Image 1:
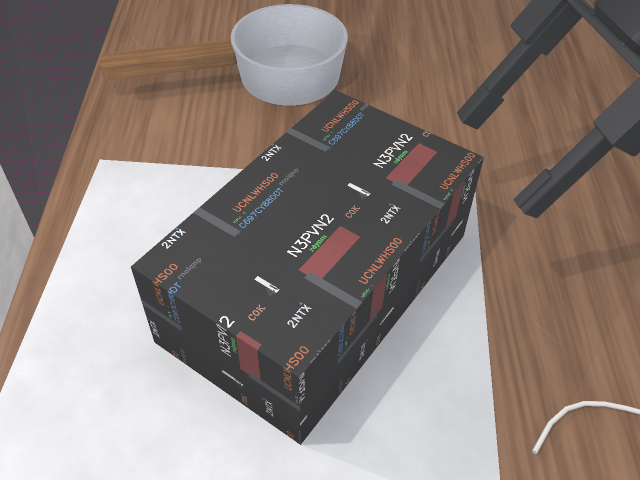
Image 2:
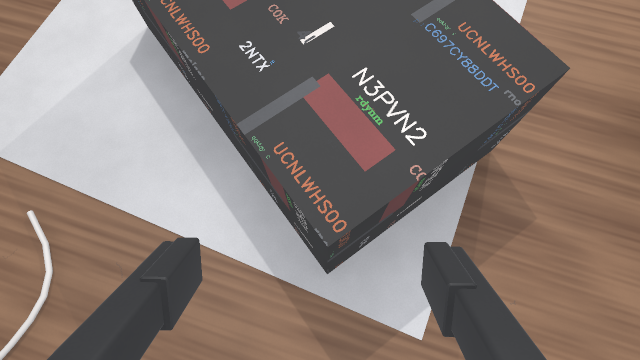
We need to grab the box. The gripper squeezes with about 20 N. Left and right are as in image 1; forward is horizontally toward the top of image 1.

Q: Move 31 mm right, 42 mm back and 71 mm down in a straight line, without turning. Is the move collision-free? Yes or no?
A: Yes
